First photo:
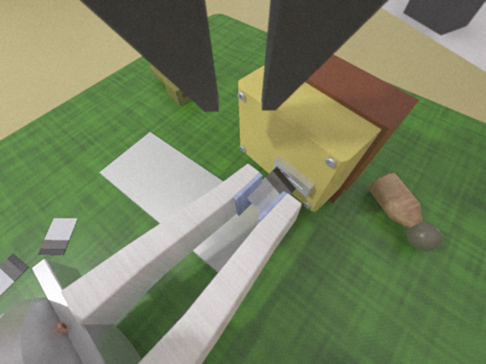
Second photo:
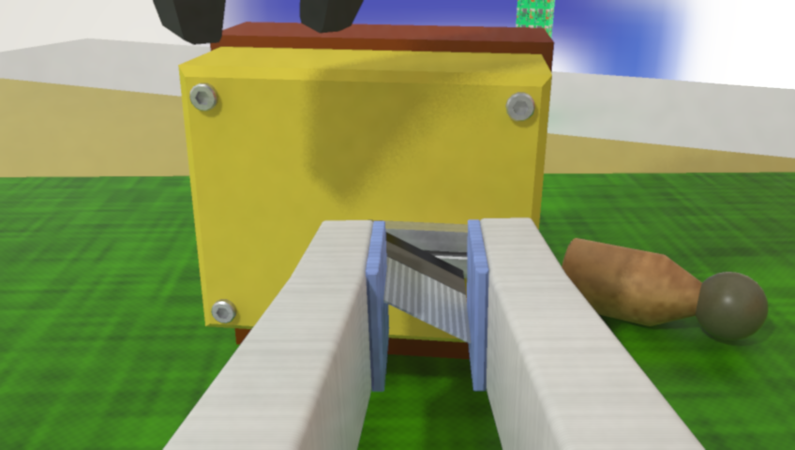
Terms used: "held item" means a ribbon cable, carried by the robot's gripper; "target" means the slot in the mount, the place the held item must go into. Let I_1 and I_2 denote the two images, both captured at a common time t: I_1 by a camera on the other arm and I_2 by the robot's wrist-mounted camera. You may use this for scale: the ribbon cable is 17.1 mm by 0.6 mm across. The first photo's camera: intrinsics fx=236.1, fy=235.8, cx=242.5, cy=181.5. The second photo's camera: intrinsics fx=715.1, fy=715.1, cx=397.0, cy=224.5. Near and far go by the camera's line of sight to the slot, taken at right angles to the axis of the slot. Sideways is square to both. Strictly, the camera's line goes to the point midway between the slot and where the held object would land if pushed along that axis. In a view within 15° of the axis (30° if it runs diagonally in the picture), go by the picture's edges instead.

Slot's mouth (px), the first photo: [290, 178]
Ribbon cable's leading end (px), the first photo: [286, 177]
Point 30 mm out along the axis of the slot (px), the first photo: [252, 211]
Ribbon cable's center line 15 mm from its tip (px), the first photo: [269, 194]
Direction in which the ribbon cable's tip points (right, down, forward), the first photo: [0.69, -0.64, 0.34]
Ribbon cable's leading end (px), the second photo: [423, 252]
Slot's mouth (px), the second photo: [432, 253]
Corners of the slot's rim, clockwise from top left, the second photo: [387, 249], [477, 253], [477, 258], [387, 253]
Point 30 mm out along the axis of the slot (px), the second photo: [420, 332]
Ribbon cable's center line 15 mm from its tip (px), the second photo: [423, 288]
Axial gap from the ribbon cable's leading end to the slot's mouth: 1.9 mm
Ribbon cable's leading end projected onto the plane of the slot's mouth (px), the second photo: [424, 248]
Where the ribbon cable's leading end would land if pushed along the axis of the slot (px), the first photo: [288, 175]

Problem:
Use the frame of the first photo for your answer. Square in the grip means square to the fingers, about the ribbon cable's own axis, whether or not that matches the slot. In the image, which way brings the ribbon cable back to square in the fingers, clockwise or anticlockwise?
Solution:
anticlockwise

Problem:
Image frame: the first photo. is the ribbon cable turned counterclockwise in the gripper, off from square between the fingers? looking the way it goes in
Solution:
no

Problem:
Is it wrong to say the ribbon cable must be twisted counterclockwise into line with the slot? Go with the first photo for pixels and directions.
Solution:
No

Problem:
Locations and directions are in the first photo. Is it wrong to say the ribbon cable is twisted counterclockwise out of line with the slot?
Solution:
Yes

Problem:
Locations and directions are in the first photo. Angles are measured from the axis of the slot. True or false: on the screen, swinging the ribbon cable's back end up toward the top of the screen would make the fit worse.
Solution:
False

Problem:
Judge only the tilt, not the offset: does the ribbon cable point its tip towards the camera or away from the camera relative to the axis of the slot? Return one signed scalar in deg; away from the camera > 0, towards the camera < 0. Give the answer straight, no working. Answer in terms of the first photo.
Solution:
0.4

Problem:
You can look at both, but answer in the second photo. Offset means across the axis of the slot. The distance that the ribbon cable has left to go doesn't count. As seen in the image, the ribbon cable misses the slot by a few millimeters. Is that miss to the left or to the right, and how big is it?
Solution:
To the left, 1.6 mm

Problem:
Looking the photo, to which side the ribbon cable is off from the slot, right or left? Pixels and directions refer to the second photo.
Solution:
Left
